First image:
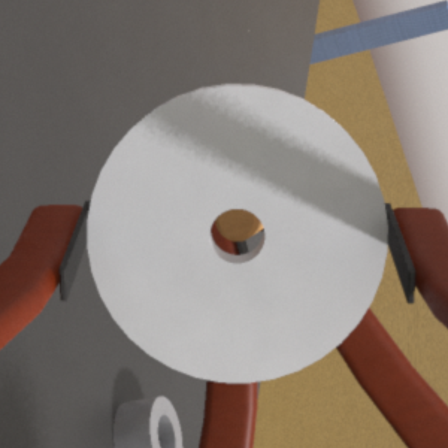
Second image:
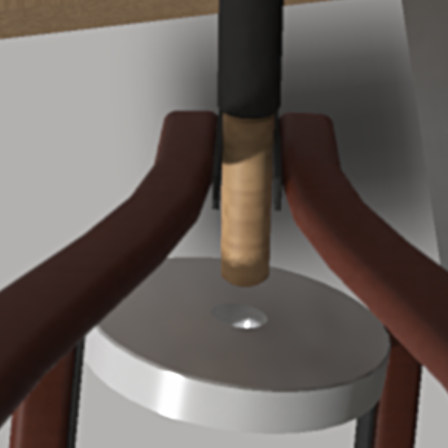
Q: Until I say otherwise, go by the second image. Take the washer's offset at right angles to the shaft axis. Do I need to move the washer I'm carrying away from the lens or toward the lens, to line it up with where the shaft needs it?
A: I need to move it away from the lens.
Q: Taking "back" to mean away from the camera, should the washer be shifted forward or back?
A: back
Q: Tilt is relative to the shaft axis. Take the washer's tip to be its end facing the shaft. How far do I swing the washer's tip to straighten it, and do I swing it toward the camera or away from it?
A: 7°, toward the camera
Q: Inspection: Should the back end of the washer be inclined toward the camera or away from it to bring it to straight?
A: The back end should be inclined 7° away from the camera.
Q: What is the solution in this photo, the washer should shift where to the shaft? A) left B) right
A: B
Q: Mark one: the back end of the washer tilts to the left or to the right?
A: left
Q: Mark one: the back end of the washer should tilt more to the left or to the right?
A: right
